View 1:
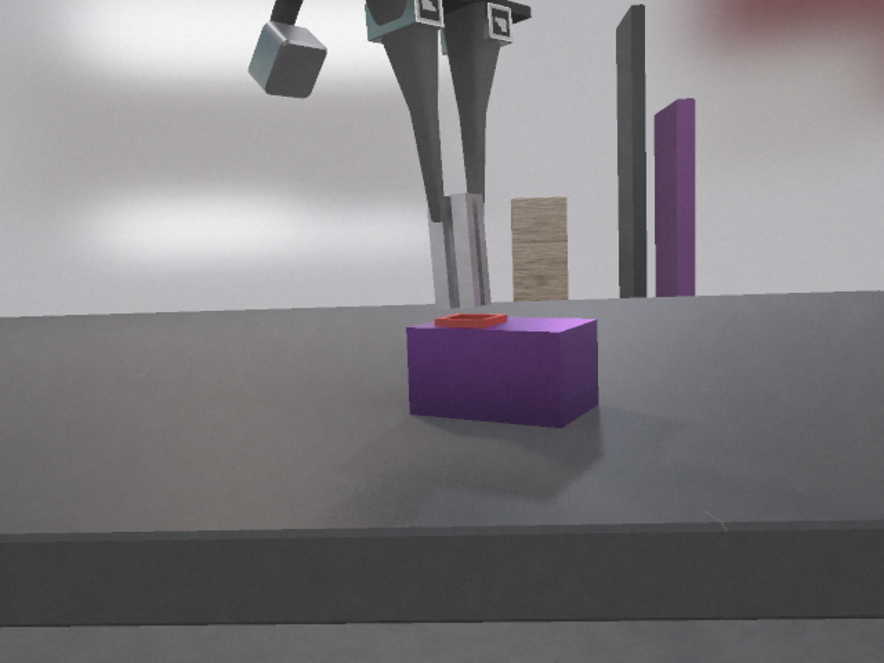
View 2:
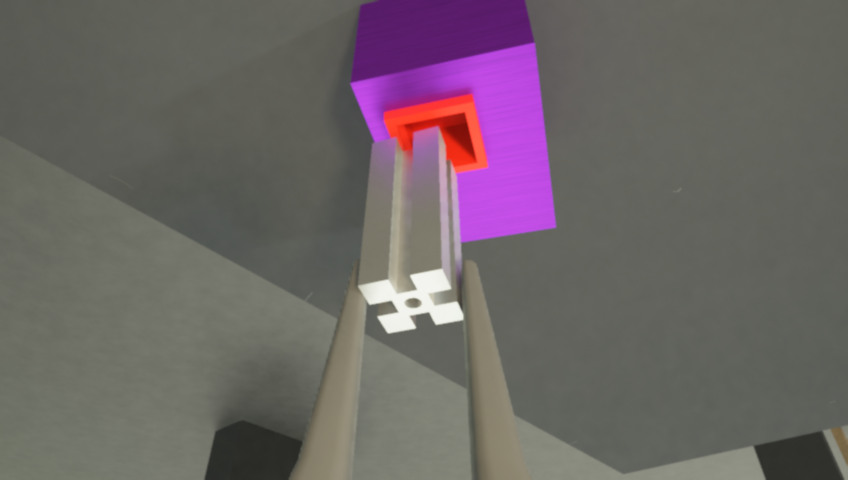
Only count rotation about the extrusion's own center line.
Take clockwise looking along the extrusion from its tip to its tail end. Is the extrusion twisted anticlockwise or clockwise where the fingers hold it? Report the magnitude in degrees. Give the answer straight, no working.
Clockwise, 19°
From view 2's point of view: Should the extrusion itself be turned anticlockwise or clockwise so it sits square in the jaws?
Clockwise
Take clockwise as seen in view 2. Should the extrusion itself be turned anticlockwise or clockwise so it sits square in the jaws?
Clockwise
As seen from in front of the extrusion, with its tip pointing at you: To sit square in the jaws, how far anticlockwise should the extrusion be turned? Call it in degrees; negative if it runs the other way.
+19
